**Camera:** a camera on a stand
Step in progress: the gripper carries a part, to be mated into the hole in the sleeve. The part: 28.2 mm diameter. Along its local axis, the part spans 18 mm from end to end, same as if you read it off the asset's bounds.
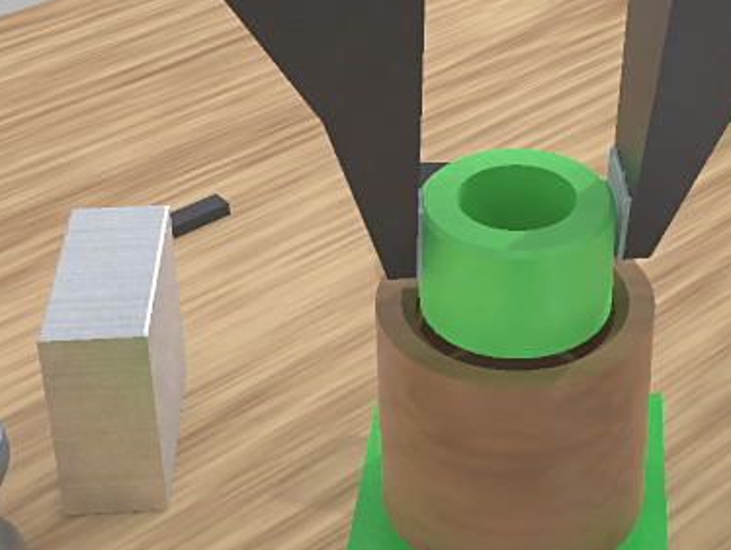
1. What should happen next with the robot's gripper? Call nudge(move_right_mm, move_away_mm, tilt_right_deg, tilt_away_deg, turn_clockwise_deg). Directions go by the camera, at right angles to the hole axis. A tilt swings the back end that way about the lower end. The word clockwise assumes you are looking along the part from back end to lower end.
nudge(-0.1, 0.2, 0, 0, 0)
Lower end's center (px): (515, 297)
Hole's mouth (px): (515, 297)
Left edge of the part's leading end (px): (420, 296)
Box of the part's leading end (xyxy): [419, 243, 610, 358]
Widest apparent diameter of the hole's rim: 200 px
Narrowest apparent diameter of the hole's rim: 121 px
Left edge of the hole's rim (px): (414, 295)
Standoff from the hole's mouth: 0.2 mm
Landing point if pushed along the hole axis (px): (515, 298)
